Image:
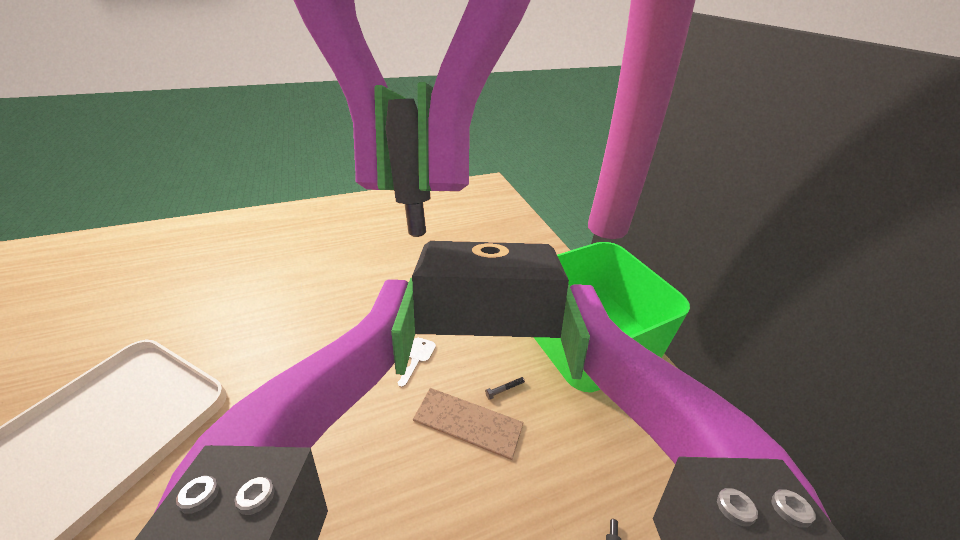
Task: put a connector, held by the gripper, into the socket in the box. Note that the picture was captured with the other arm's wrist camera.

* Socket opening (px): (490, 250)
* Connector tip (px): (417, 235)
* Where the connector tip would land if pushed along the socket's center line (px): (418, 247)
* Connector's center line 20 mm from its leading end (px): (409, 168)
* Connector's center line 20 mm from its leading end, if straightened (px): (414, 168)
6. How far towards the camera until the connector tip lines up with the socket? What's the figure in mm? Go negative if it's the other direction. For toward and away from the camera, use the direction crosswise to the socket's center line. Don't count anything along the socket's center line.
3
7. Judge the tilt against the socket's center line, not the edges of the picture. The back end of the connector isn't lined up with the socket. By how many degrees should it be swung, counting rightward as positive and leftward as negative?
+4°
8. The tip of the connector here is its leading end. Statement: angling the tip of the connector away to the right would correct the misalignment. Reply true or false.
false
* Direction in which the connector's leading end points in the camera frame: [0.05, 0.91, 0.41]
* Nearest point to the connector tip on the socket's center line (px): (490, 238)
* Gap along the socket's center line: 4 mm
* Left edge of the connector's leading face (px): (411, 235)
